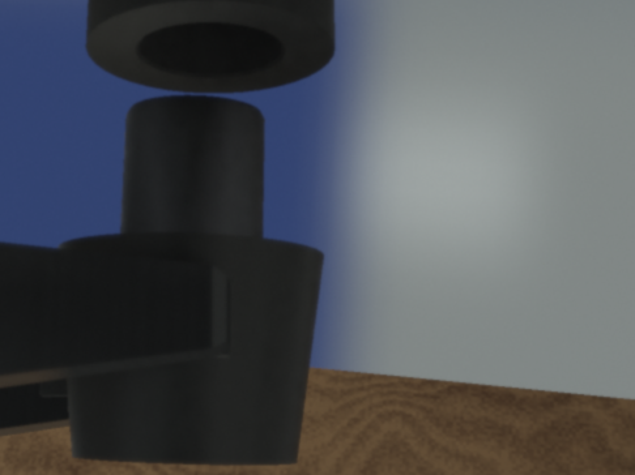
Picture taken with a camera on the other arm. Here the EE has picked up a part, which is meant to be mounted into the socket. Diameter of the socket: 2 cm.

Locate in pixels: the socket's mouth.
[210, 51]

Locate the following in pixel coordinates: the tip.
[195, 113]

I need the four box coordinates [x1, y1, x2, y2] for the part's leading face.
[129, 95, 261, 129]

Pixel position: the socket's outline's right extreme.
[282, 52]

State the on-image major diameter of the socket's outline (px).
143 px

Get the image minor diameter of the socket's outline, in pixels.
54 px

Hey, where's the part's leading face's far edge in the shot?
[195, 129]

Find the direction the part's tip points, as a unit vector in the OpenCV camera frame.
[0.03, -0.97, 0.25]

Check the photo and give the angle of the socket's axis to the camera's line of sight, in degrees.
68 degrees

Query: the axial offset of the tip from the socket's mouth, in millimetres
8 mm

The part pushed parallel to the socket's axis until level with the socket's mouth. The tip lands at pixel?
[196, 61]

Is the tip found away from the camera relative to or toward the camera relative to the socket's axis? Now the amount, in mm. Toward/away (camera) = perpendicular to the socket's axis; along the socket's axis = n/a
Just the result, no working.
Away, 4 mm

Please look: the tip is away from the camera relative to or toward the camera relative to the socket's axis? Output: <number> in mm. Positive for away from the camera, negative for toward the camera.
+4

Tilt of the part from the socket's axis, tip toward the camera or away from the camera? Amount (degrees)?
Toward, 4 degrees

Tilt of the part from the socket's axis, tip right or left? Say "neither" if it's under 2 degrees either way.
neither
